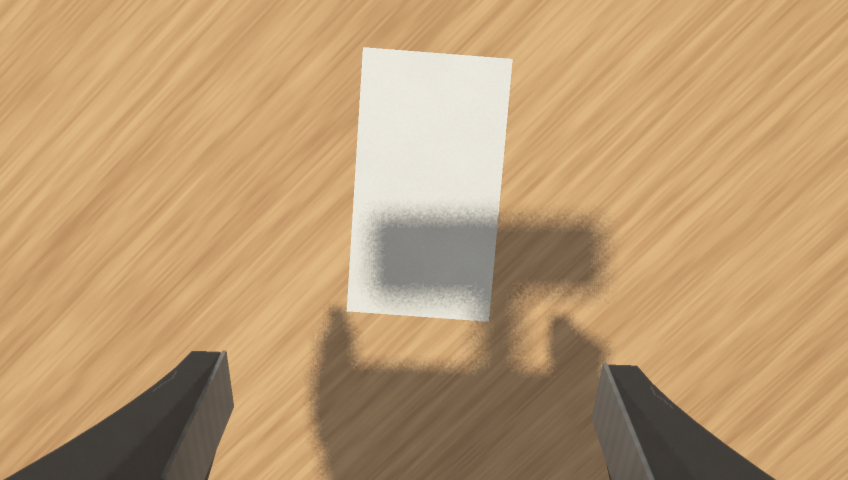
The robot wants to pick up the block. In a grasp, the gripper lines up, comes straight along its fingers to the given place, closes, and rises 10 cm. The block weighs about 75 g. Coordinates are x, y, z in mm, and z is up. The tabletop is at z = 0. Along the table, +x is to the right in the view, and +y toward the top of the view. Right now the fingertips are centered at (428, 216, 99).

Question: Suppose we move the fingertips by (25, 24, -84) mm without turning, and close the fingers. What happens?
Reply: A finger hits the block on the way in.

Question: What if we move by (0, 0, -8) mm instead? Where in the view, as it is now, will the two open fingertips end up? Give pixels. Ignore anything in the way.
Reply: (244, 364) and (584, 375)

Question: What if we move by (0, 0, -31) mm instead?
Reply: (272, 332) and (558, 341)
